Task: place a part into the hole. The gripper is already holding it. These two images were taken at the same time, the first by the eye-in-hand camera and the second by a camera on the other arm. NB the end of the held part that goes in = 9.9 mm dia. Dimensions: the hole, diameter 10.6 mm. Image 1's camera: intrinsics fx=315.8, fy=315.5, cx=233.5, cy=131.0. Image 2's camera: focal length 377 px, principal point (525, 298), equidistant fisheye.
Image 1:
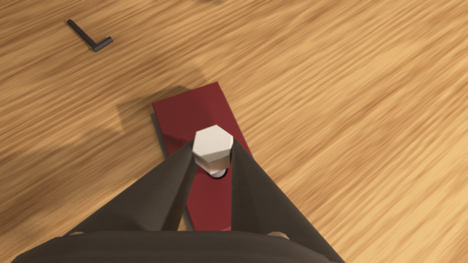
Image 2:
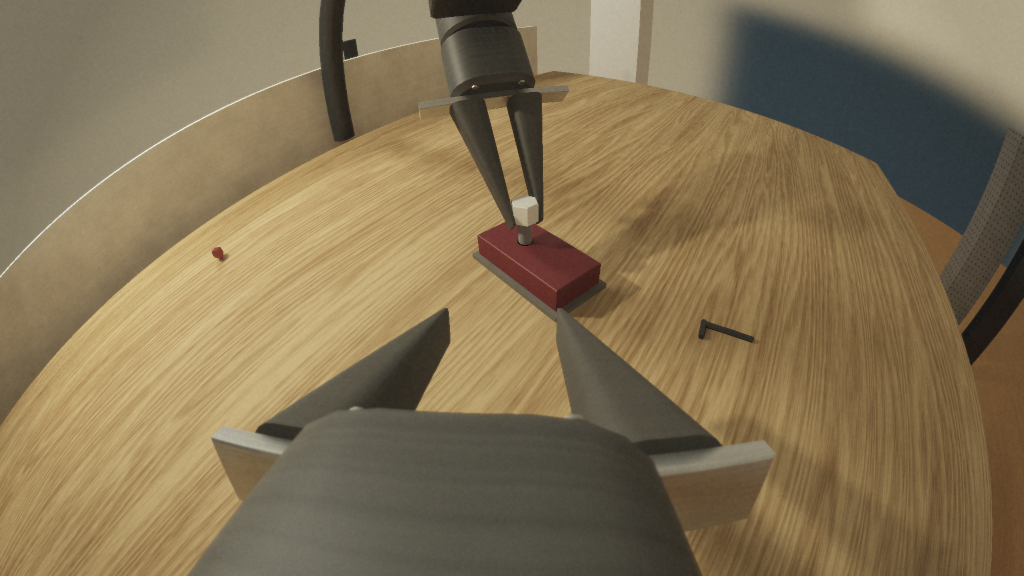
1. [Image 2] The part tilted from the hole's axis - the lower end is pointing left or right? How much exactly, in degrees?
0°
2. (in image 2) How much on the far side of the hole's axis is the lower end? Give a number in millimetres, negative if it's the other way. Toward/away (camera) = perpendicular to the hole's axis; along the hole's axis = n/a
0.0
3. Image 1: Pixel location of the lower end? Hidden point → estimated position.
(216, 168)
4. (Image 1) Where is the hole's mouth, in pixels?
(216, 168)
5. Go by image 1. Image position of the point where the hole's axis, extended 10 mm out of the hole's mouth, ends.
(215, 162)
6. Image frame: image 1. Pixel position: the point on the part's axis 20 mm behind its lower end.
(214, 154)
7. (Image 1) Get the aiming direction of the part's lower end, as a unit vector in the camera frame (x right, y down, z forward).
[0.01, 0.45, 0.89]
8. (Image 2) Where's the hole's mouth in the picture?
(525, 241)
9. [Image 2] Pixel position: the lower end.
(525, 240)
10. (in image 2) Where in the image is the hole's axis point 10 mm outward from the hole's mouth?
(524, 229)
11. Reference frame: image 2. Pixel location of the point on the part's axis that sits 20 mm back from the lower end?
(524, 217)
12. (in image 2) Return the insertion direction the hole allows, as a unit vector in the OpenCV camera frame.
[0.02, 0.72, 0.69]
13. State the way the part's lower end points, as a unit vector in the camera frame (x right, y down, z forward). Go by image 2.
[0.02, 0.72, 0.69]
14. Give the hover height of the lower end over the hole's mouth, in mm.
0.2
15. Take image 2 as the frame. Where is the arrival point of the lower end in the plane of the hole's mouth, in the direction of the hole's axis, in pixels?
(525, 241)
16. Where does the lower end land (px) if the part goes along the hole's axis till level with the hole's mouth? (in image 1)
(216, 168)
